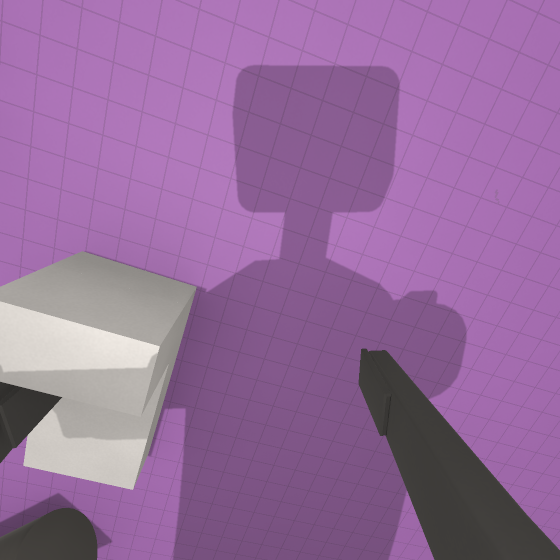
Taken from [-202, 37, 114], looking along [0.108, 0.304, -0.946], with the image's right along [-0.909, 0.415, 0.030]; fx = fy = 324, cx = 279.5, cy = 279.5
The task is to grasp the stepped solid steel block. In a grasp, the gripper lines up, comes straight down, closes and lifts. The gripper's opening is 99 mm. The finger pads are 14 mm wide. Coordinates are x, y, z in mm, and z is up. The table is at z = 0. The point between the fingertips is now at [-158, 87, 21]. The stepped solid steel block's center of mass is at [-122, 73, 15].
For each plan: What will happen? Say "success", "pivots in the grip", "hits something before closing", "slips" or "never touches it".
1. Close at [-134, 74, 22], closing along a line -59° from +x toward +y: success
